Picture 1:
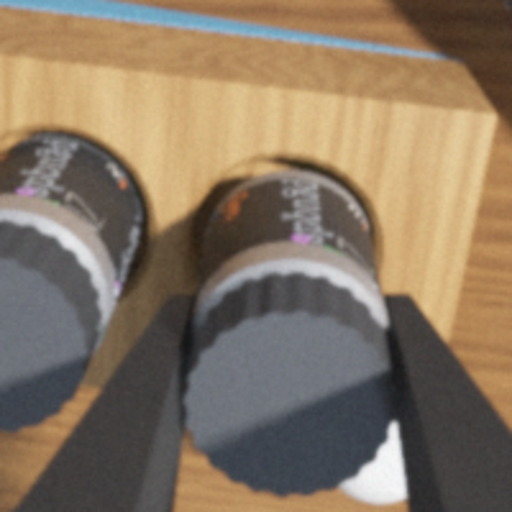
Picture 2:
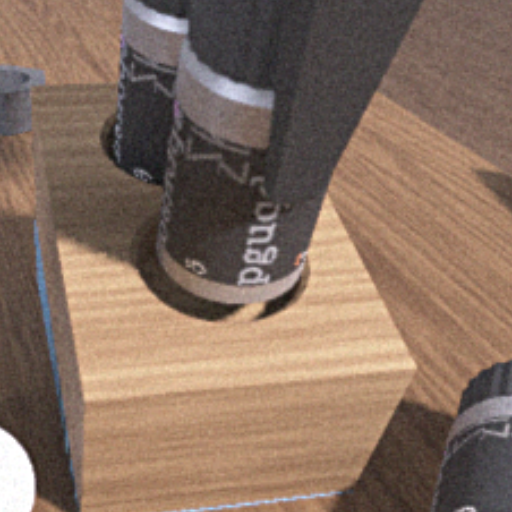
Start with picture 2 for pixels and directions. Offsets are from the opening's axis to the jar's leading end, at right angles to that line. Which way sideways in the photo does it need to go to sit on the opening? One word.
left
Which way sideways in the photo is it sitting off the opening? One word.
right
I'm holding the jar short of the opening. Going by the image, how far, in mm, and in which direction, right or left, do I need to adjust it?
1 mm, left
